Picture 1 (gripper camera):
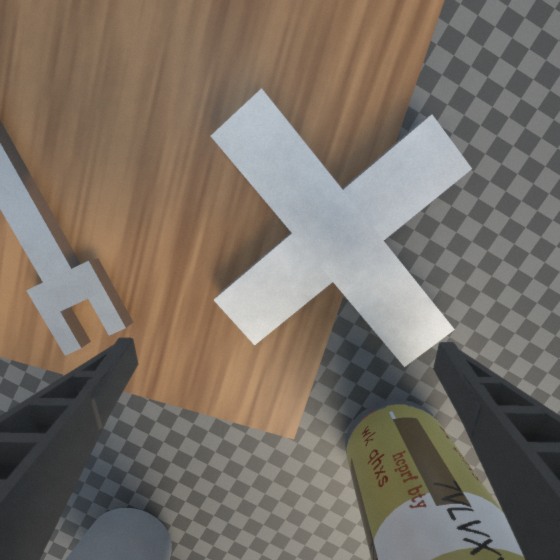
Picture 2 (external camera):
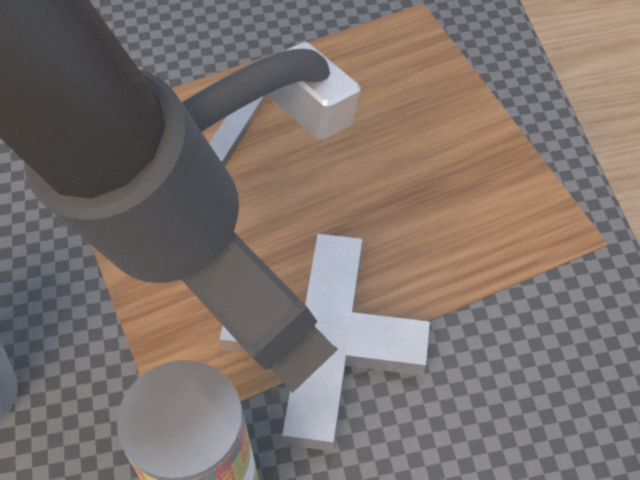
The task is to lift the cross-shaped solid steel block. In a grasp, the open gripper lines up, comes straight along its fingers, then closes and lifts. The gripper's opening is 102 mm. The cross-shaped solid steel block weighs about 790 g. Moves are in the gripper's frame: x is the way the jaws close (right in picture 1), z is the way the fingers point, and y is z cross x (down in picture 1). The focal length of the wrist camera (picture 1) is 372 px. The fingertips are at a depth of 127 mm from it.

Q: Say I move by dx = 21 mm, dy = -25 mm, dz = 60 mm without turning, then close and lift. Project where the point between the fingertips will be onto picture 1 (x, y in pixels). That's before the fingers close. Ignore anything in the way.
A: (332, 227)

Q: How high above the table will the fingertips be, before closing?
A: 10 mm

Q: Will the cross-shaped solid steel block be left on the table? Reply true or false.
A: false

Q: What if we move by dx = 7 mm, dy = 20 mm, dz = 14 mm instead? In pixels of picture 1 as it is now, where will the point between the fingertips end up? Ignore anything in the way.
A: (303, 372)

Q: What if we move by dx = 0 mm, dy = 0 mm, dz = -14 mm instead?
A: (284, 380)

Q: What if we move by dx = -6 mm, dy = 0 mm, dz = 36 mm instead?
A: (272, 301)

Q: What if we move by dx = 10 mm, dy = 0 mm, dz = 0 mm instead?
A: (313, 352)

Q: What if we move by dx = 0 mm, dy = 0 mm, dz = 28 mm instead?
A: (285, 311)

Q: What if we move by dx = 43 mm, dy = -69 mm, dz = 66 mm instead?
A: (390, 122)

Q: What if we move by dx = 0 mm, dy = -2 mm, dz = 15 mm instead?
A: (285, 323)

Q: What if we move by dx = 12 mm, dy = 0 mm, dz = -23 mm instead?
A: (325, 403)
